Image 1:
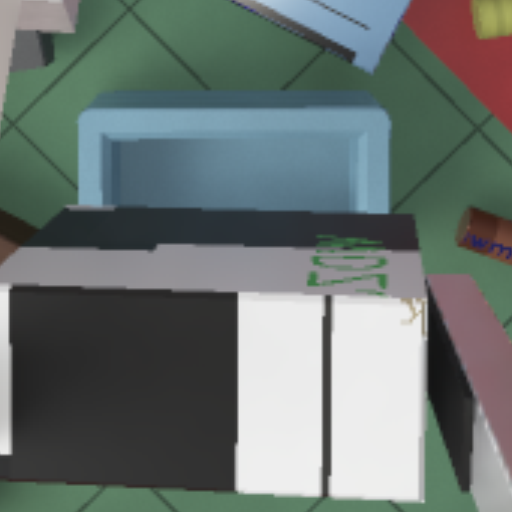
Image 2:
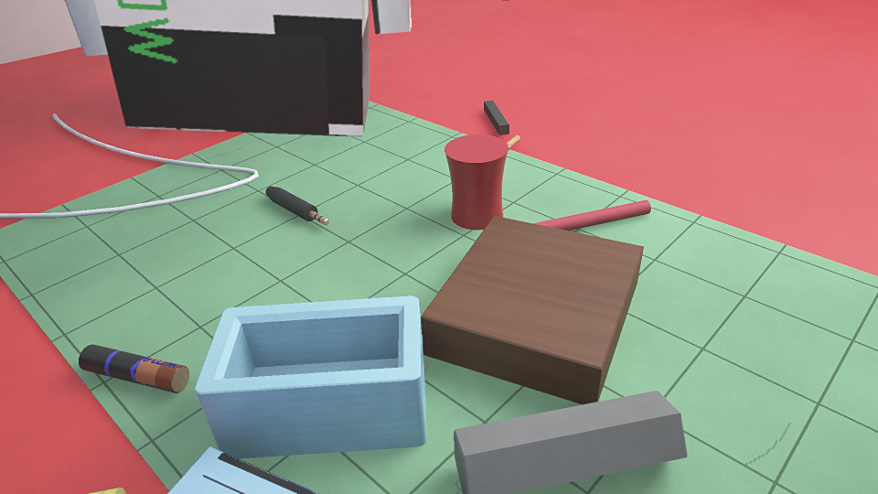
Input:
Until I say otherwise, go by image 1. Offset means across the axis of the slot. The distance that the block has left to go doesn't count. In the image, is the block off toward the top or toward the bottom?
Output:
Top
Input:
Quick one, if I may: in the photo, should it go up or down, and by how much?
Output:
Down, 2.5 mm
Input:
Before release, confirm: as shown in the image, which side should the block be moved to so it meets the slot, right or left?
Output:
Left
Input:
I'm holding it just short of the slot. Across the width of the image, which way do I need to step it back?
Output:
To the left.
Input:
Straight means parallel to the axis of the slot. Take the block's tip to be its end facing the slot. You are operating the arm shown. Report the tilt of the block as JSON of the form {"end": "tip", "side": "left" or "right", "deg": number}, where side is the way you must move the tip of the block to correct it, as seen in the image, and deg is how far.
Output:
{"end": "tip", "side": "left", "deg": 6}
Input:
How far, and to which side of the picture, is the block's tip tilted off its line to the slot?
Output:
6° to the right
